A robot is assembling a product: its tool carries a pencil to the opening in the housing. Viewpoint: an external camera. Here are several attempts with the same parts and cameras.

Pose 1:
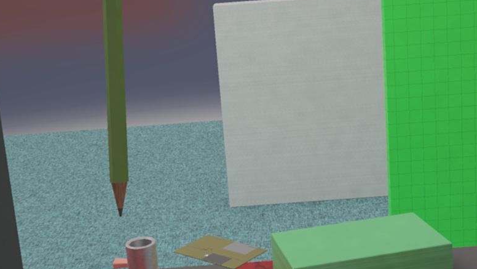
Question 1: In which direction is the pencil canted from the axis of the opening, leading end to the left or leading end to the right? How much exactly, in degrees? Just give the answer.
4° left
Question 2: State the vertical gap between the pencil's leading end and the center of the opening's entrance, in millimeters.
15

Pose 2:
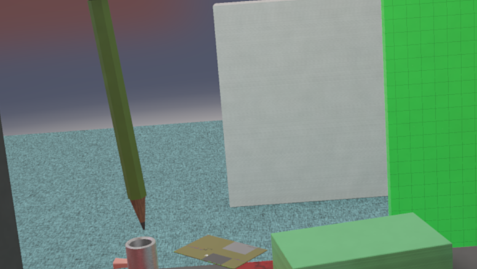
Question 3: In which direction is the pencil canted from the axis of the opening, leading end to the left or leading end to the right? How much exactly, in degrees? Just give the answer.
5° right
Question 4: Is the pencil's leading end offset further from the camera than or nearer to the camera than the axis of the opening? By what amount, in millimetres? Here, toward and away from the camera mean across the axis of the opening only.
2 mm nearer
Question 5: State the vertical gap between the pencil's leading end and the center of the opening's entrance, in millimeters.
7

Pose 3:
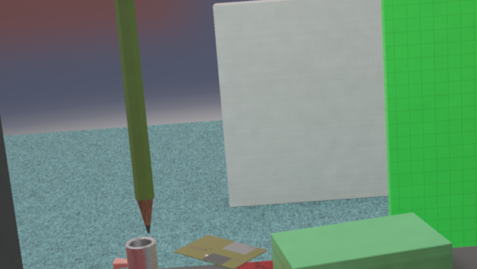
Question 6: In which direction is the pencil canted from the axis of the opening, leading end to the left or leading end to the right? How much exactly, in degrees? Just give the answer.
0°
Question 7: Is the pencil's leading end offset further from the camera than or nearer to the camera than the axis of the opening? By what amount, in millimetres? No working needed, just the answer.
10 mm nearer
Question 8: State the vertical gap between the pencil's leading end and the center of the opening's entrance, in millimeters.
8

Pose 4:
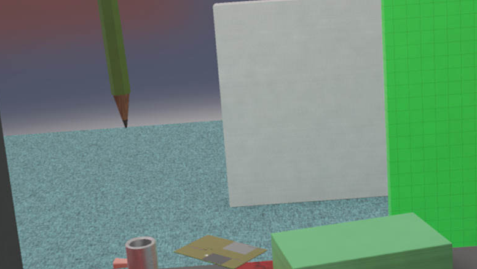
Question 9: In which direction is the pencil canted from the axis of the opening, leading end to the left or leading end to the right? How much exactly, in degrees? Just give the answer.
2° right
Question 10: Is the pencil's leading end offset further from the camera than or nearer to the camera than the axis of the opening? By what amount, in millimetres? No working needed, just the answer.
2 mm further
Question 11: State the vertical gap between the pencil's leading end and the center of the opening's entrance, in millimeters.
60

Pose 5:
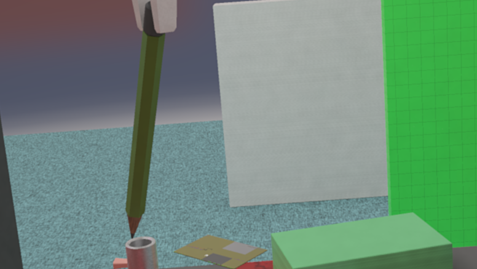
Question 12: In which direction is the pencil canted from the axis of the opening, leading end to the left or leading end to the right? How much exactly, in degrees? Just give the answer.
9° left
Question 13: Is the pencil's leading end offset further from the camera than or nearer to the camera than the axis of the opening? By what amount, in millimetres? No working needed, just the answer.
3 mm nearer
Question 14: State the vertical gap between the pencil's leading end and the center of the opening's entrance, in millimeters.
4

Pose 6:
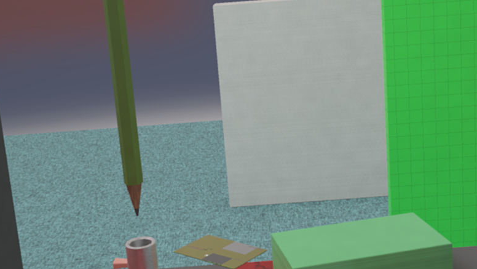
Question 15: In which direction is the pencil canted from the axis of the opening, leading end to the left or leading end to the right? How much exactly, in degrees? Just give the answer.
0°
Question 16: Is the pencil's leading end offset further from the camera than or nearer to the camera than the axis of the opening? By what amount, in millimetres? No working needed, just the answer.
0 mm
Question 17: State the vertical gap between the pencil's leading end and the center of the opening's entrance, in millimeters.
14

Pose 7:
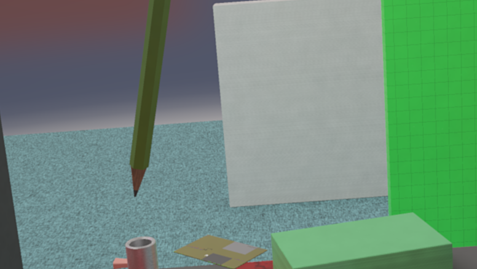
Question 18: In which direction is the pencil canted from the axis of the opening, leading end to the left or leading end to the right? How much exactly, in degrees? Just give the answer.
12° left
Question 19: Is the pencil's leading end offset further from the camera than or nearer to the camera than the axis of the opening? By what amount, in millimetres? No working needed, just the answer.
0 mm
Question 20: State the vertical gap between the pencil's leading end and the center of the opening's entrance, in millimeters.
24
